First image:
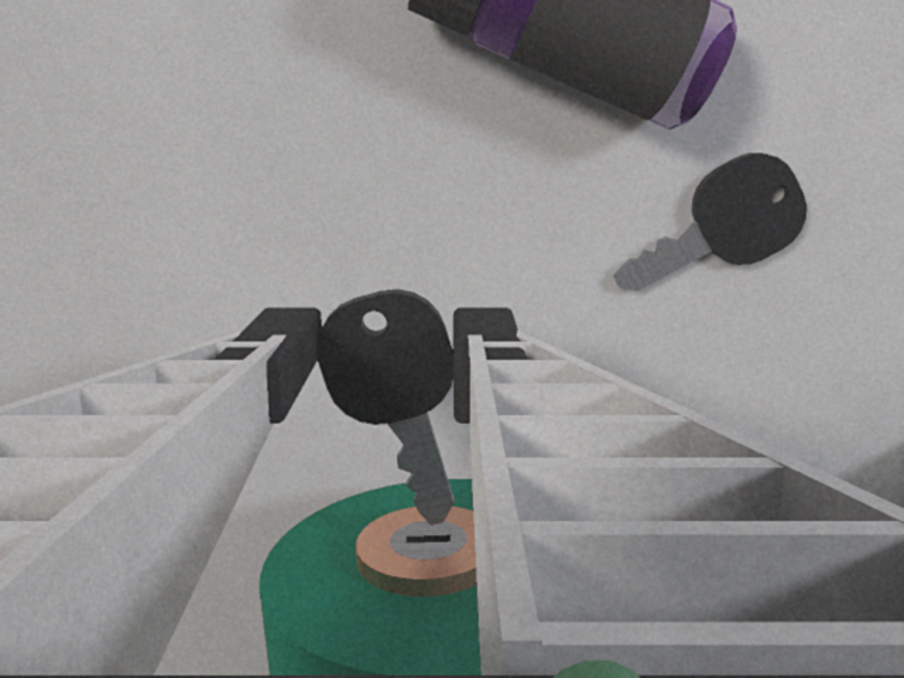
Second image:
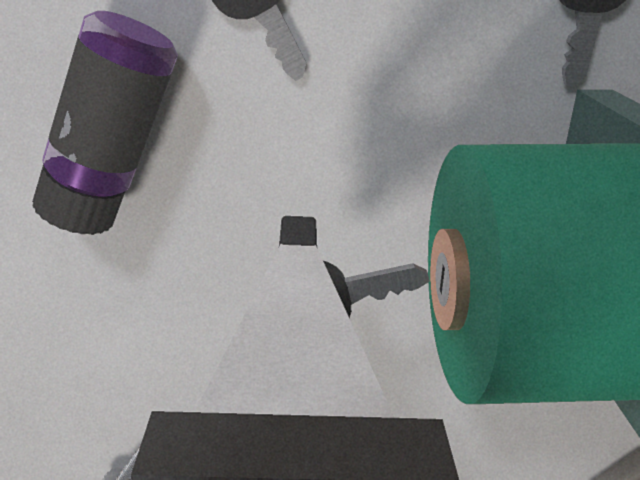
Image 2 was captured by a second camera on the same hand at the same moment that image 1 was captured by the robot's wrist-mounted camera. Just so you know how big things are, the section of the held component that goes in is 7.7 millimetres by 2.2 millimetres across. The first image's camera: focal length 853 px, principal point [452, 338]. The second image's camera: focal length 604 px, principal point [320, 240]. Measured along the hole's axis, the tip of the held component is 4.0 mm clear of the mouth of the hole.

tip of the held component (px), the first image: [437, 521]
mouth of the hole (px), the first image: [428, 539]
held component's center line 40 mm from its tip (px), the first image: [370, 306]
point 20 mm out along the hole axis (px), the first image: [422, 434]
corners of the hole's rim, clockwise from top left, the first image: [406, 536], [450, 535], [450, 542], [405, 543]
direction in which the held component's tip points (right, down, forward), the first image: [0.27, 0.93, 0.26]
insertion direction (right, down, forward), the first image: [0.04, 0.96, 0.28]
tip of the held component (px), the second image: [428, 275]
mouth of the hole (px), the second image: [442, 279]
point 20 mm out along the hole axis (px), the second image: [363, 280]
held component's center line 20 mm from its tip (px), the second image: [349, 292]
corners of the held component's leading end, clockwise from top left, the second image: [426, 269], [428, 274], [429, 281], [427, 277]
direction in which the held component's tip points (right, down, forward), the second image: [0.98, -0.21, -0.06]
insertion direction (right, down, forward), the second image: [1.00, -0.01, 0.05]
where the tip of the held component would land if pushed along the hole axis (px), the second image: [444, 275]
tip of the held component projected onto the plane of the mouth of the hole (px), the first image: [438, 541]
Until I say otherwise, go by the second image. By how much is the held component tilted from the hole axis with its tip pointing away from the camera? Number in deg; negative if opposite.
-7
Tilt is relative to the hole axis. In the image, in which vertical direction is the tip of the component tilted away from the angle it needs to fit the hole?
Up
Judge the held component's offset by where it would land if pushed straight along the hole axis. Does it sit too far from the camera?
No.
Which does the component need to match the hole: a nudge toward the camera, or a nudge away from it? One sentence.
It needs a nudge away from the camera.
